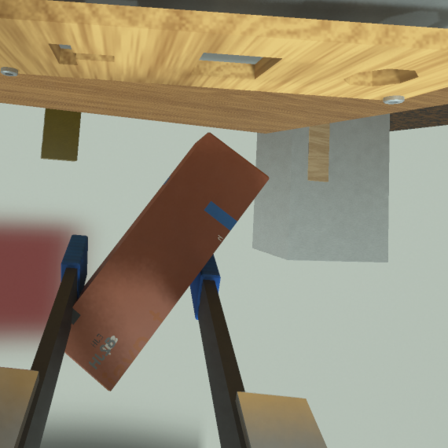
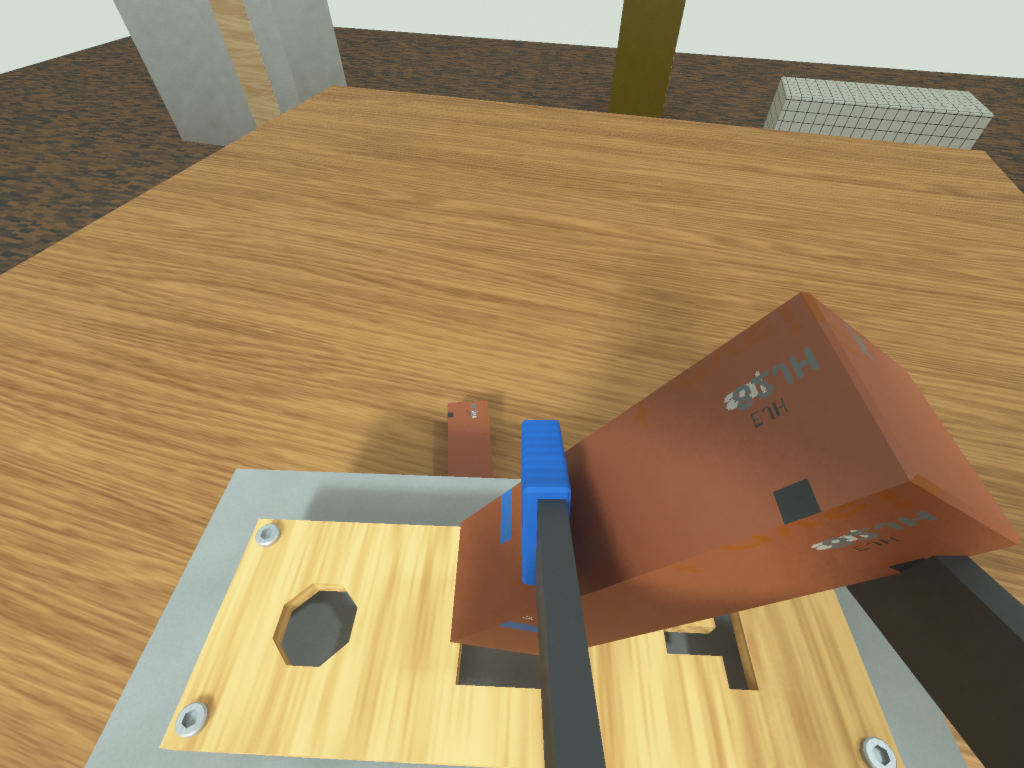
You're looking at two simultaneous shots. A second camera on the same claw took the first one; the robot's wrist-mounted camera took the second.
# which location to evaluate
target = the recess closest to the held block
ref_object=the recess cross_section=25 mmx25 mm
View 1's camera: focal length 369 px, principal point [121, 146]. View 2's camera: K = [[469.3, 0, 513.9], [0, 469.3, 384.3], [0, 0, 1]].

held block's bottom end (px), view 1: [229, 157]
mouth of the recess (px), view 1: [231, 67]
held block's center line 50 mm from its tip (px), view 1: [139, 276]
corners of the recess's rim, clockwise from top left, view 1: [203, 52], [283, 58], [254, 79], [189, 74]
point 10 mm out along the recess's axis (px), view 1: [230, 95]
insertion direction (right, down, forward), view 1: [0.07, -0.99, 0.09]
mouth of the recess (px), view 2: [508, 631]
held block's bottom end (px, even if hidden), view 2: [502, 588]
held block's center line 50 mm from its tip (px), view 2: [688, 506]
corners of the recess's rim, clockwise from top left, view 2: [466, 581], [555, 585], [556, 689], [455, 684]
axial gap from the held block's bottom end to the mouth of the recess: 31 mm
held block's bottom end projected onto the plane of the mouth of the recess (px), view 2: [504, 629]
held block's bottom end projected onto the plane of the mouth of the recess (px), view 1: [233, 68]

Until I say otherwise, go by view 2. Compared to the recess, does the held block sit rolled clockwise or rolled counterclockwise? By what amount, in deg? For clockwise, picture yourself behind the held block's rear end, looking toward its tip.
counterclockwise, 2.4°

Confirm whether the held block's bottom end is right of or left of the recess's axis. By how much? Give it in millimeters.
left, 1 mm

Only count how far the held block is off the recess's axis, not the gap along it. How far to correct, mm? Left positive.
-1 mm

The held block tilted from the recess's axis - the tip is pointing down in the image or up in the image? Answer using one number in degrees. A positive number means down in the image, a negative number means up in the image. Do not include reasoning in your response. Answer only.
-2.6

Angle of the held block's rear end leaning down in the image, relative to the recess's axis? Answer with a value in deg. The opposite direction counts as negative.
2.6

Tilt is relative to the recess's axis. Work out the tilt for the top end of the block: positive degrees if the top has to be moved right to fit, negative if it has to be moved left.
-34.1°

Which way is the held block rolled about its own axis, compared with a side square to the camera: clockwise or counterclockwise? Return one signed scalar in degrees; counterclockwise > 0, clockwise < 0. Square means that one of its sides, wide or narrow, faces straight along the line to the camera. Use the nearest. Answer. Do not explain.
-27.9

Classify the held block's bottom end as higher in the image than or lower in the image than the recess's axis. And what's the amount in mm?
0 mm

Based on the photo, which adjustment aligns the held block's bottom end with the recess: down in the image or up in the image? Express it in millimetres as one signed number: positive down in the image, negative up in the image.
0

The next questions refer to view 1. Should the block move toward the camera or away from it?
toward

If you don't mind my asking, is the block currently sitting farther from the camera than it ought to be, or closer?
farther
